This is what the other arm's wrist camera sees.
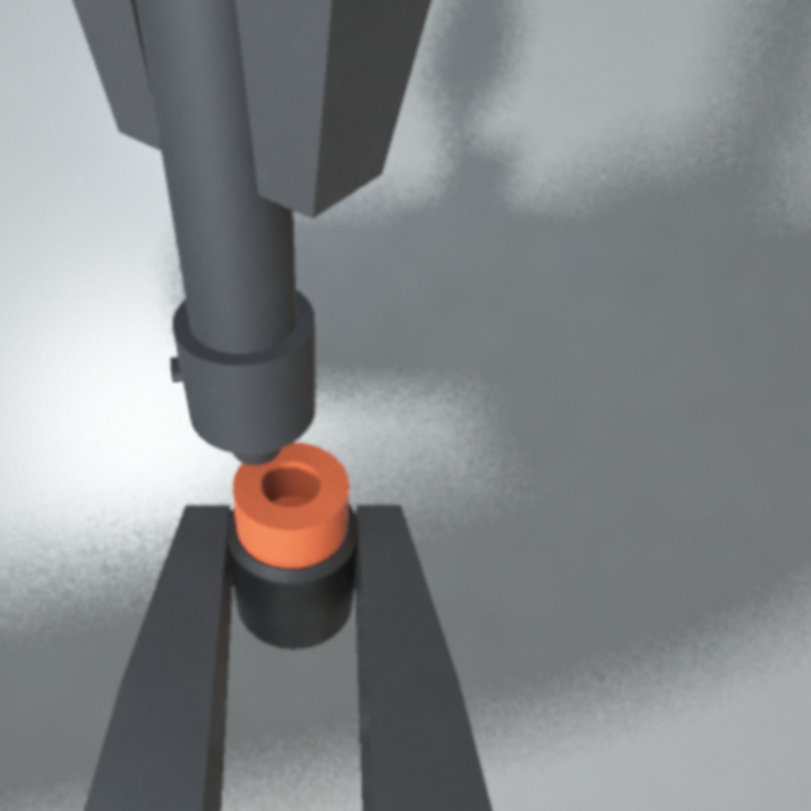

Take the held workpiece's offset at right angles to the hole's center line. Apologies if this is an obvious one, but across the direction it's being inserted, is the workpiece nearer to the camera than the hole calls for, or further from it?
further
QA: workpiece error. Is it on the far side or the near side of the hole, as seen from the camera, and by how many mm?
Far side, 5.8 mm
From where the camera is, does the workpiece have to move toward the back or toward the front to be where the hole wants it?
front
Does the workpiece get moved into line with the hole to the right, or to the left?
right
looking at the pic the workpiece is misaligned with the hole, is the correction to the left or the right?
to the right
